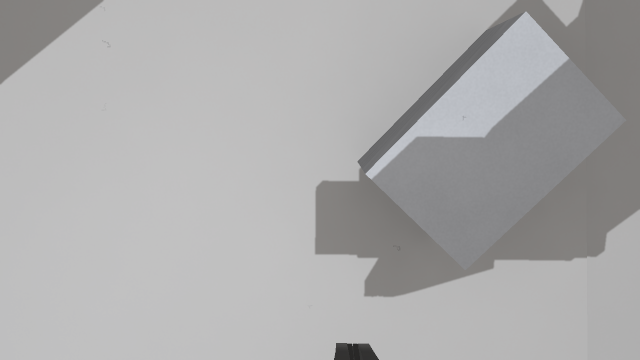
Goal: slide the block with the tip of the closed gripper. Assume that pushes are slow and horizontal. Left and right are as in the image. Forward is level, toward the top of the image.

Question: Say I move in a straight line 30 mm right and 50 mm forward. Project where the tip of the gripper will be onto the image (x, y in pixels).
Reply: (458, 192)

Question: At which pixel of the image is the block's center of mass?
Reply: (476, 143)

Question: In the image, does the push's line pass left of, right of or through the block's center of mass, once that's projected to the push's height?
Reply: Through it

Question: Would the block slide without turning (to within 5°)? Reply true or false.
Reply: true
